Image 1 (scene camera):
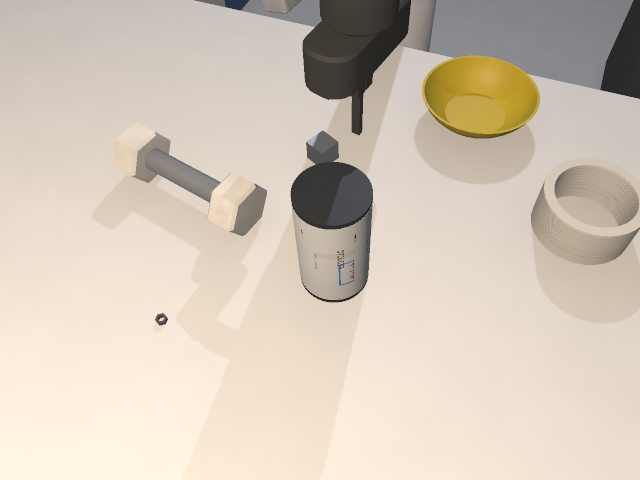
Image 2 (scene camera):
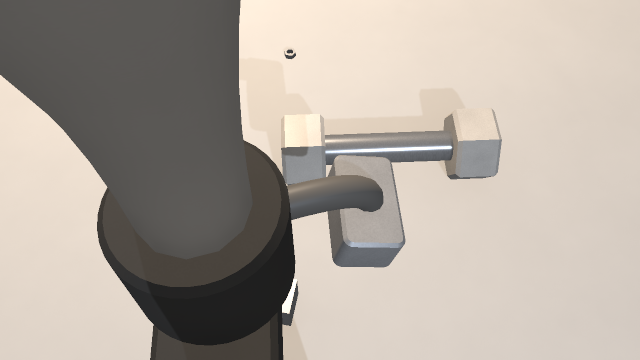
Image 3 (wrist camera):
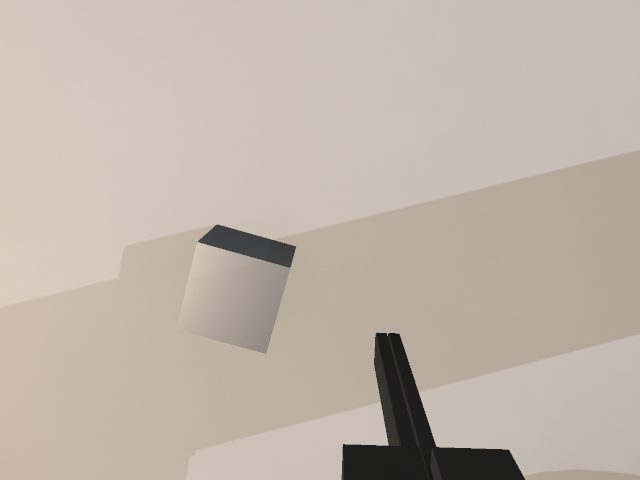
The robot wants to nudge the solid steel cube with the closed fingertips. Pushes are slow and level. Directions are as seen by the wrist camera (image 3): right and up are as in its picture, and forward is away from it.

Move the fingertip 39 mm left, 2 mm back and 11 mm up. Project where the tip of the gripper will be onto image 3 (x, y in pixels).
(251, 310)

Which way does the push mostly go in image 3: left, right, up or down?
left

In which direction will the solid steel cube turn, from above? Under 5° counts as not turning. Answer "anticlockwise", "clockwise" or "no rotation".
clockwise
